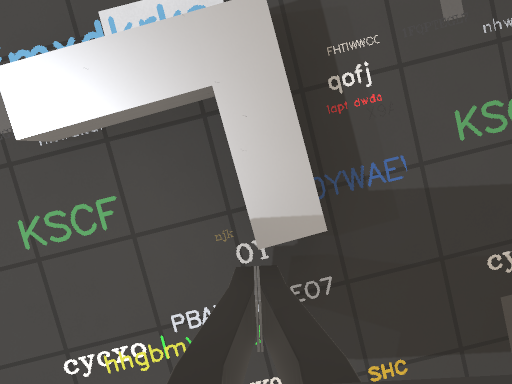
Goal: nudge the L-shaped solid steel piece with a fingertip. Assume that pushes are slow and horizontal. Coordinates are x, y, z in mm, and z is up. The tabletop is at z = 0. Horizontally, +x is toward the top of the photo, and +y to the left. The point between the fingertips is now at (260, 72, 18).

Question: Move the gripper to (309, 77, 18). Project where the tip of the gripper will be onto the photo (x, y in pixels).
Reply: (242, 152)

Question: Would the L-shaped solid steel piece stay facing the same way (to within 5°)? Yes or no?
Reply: No
